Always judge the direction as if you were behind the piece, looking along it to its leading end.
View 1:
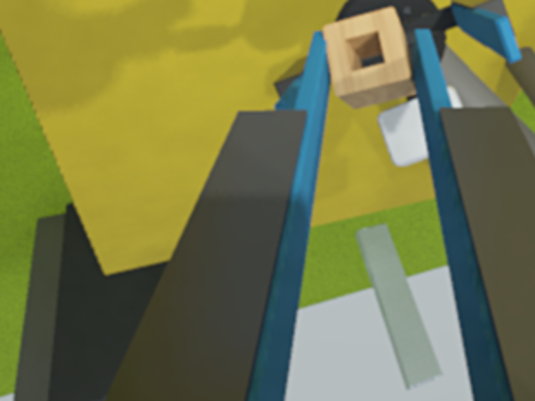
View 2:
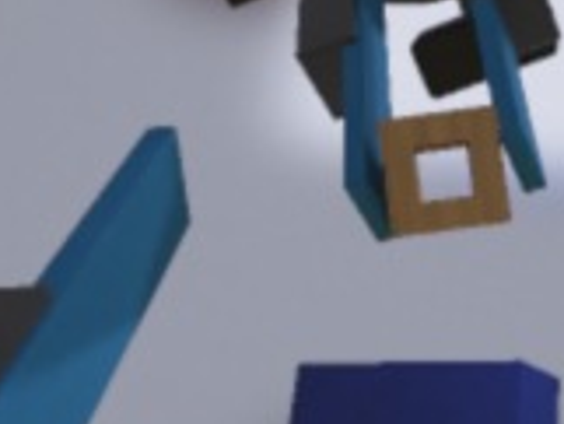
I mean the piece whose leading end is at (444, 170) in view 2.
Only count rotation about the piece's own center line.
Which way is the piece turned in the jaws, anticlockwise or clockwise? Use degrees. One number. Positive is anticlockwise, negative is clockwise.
11
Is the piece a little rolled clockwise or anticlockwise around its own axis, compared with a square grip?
Anticlockwise
